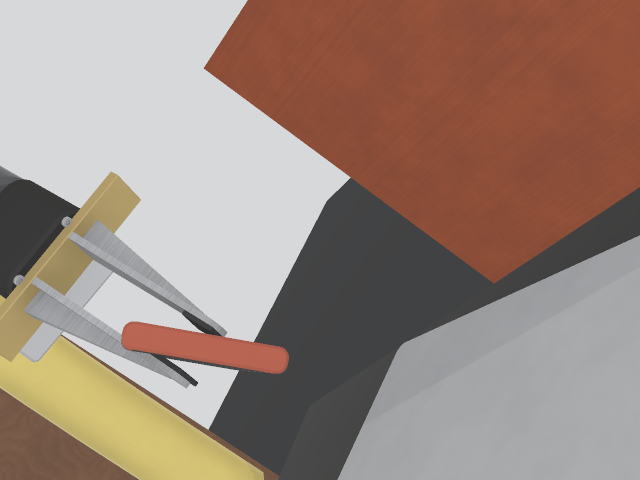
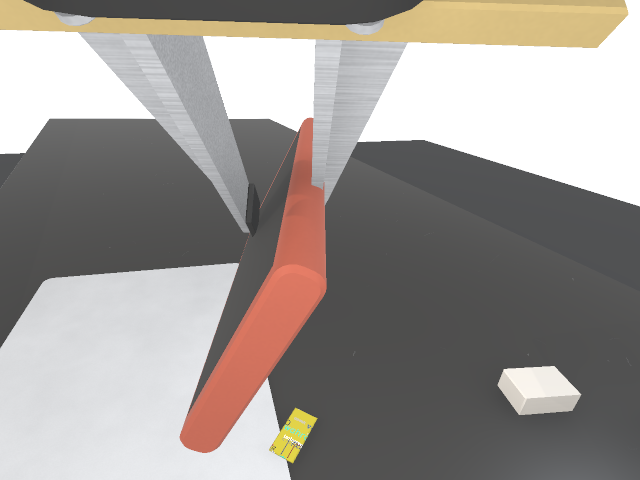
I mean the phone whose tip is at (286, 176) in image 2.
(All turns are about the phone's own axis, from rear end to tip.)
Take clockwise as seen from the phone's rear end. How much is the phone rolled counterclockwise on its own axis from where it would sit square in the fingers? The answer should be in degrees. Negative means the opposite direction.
-26
